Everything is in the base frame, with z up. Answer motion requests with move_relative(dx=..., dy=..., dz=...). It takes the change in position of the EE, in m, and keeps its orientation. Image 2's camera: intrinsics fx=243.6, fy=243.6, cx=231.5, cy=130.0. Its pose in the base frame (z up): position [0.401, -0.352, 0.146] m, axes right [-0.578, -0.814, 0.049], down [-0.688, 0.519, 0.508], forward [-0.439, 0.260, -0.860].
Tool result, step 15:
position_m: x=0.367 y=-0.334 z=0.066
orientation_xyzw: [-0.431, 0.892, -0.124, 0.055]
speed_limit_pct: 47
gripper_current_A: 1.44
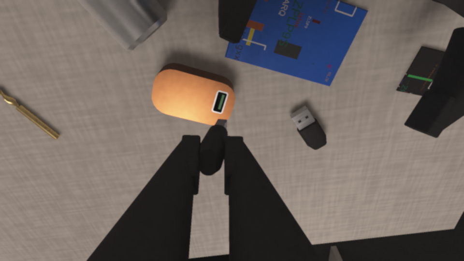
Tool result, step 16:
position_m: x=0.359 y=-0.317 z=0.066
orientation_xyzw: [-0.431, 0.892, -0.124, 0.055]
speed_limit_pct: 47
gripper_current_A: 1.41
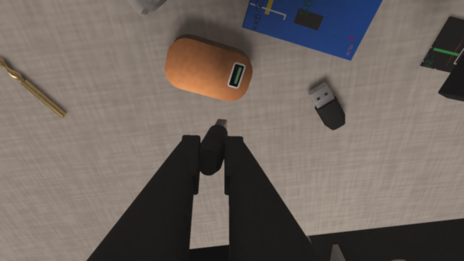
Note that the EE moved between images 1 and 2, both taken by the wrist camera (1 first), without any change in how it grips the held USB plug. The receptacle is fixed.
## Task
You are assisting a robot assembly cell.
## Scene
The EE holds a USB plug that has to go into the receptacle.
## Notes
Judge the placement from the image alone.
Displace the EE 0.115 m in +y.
move_relative(dx=0.000, dy=0.115, dz=0.000)
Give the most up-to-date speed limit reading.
47%
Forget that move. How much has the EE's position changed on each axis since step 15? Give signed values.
x=-0.008 y=0.017 z=0.000
